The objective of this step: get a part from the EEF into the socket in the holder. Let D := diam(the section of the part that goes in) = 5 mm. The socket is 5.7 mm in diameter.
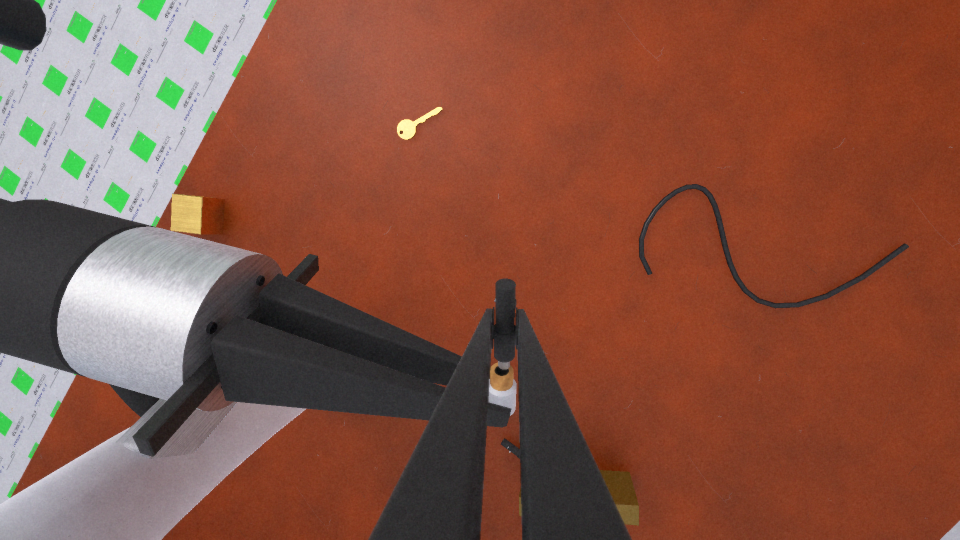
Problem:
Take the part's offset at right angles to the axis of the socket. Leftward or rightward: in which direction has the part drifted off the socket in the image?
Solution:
Rightward

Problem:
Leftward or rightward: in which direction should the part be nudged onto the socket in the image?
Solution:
Leftward

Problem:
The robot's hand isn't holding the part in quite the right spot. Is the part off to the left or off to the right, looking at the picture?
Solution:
It's off to the right.

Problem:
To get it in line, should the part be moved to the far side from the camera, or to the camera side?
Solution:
To the camera side, 1 mm.
